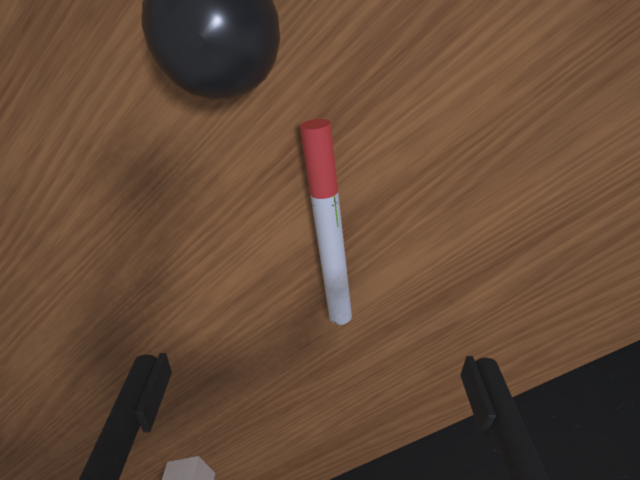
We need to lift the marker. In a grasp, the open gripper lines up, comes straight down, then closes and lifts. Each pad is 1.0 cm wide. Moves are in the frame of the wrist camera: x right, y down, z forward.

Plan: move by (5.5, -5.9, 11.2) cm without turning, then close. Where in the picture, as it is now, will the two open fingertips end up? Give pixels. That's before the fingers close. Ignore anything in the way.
(332, 204) and (488, 205)

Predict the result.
A finger hits the marker on the way in.

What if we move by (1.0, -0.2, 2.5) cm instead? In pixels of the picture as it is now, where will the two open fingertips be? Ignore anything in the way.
(220, 337) and (465, 339)
